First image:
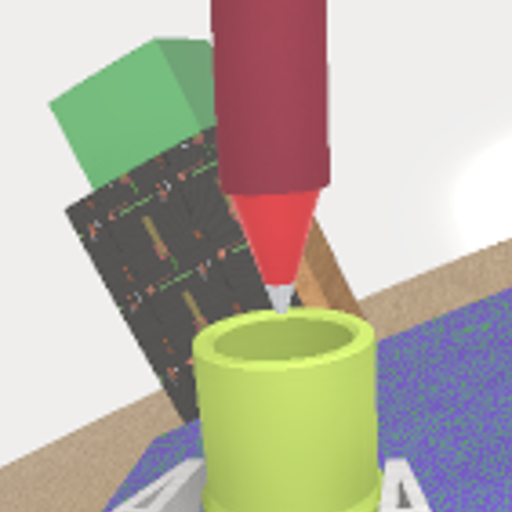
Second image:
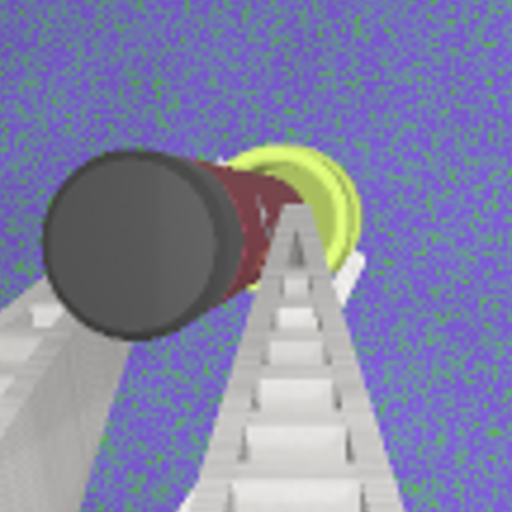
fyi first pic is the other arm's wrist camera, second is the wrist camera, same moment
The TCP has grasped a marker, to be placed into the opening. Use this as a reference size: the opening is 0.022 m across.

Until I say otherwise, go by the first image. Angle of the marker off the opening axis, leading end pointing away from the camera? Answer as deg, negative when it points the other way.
0.0
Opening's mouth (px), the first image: (283, 334)
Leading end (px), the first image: (281, 312)
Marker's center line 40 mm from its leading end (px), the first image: (269, 51)
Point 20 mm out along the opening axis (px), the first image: (275, 208)
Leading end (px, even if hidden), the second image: (272, 220)
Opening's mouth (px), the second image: (274, 220)
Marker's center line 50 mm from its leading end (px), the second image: (236, 226)
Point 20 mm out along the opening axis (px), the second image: (262, 222)
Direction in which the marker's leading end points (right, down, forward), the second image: [0.00, -0.01, 1.00]
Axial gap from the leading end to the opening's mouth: 3.6 mm
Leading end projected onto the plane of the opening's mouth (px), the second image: (274, 220)
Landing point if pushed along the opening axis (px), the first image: (283, 334)
